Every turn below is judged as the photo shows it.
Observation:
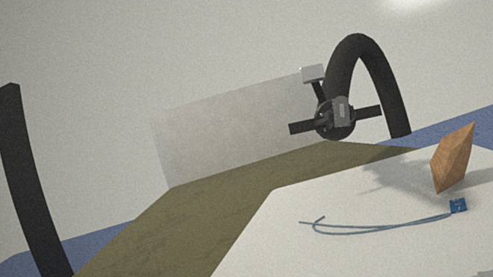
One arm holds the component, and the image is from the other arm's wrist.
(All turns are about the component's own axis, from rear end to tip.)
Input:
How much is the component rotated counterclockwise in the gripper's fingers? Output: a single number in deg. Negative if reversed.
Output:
-7
